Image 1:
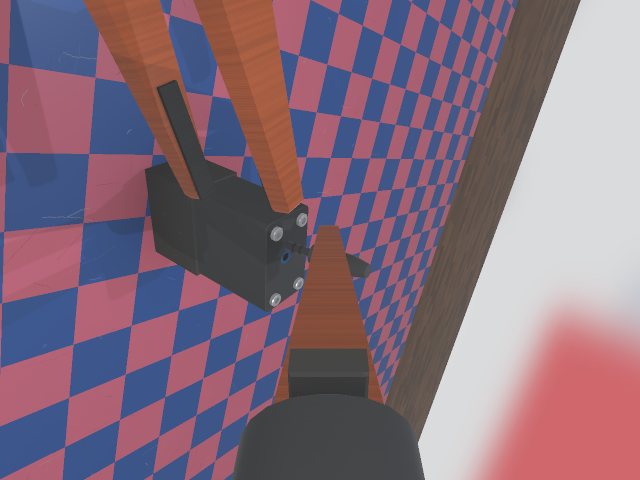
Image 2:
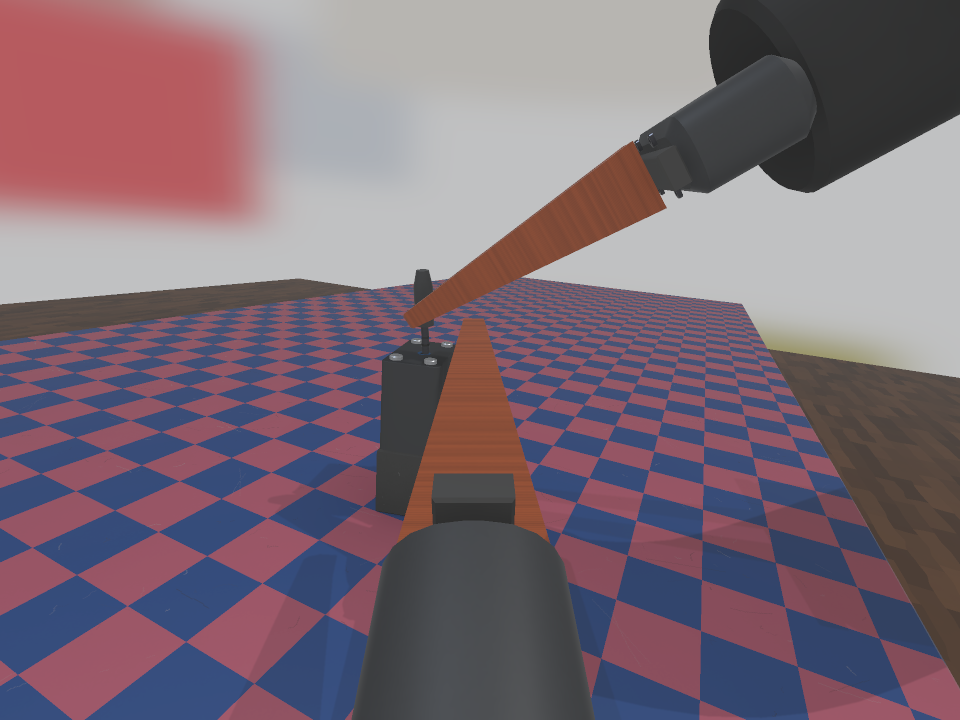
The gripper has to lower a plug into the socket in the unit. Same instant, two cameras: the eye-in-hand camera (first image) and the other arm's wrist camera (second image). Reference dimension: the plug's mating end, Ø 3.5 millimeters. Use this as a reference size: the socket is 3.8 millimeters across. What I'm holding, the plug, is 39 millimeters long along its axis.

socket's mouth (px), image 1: (285, 256)
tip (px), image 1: (285, 245)
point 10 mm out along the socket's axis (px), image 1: (303, 265)
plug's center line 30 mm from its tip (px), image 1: (347, 264)
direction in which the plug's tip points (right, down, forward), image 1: [-0.84, -0.25, 0.48]
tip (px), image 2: (425, 353)
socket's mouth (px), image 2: (424, 353)
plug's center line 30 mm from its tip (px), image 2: (423, 290)
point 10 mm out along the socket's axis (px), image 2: (425, 333)
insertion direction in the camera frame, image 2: [-0.08, 0.96, 0.27]
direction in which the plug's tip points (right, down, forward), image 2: [0.00, 0.94, 0.35]
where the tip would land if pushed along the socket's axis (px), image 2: (425, 358)
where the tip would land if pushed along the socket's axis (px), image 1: (281, 243)
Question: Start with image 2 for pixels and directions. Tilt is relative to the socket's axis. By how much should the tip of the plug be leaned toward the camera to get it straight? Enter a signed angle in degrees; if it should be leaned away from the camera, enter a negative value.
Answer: 5°
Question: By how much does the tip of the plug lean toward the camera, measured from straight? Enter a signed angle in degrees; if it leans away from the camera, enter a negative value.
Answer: -5°
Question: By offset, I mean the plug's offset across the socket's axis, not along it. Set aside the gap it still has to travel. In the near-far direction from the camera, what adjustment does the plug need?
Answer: Move it farther from the camera.
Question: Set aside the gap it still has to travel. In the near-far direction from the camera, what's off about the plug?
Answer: It's too near the camera.
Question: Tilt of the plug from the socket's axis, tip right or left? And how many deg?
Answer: right, 5°
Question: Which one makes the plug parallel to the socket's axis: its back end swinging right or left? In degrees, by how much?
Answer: right, 5°
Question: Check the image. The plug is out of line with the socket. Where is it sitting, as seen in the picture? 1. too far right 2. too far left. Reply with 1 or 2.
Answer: 1
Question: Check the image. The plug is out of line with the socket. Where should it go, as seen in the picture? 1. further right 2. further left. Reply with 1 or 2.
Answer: 2
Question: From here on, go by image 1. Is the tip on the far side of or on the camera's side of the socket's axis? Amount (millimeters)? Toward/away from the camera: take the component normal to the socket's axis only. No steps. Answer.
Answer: camera's side, 7.7 mm
